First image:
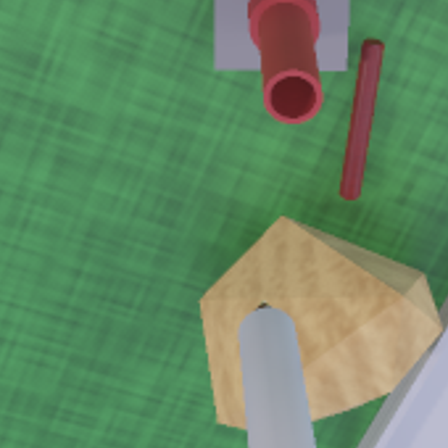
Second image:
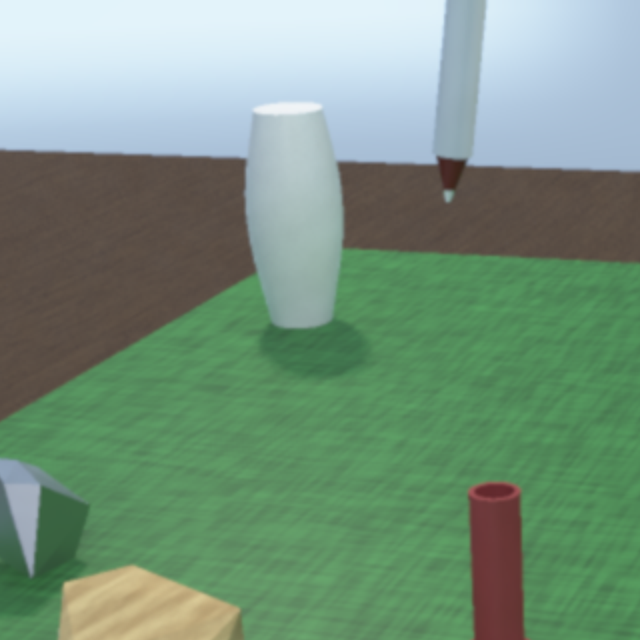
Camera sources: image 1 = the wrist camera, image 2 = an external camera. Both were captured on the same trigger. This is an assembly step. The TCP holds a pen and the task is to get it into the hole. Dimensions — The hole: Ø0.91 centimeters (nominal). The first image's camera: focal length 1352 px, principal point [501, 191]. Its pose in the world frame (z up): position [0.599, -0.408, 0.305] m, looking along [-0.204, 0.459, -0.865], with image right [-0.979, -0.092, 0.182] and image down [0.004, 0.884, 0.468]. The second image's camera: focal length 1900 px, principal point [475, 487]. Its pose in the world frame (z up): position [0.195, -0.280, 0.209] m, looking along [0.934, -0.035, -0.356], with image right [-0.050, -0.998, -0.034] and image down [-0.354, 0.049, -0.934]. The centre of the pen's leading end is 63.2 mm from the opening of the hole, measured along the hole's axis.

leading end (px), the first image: [263, 303]
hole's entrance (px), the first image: [293, 97]
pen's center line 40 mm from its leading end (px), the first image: [280, 434]
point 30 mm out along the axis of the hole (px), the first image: [301, 166]
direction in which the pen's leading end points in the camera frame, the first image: [-0.22, -0.35, 0.91]
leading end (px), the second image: [448, 201]
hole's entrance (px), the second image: [494, 491]
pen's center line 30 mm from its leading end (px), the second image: [461, 59]
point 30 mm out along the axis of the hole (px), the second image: [490, 360]
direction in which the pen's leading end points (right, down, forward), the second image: [-0.09, 0.92, 0.37]
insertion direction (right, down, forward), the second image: [0.03, 0.93, 0.36]
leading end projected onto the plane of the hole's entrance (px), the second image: [459, 480]
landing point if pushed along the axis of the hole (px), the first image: [253, 131]
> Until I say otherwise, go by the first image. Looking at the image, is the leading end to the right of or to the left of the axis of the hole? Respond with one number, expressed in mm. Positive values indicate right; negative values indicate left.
-8.2
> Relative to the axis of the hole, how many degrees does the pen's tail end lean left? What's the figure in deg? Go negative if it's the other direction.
-2
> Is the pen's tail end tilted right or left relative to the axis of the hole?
right
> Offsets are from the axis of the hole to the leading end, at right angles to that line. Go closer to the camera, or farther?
Closer.
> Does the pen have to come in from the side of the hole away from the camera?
Yes
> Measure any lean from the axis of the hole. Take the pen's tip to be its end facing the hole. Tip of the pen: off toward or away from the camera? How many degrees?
Away, 7°
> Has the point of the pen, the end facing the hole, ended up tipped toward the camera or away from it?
Away from it
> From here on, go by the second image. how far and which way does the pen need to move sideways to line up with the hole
7.8 mm right
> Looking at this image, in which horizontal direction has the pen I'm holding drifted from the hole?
To the left.
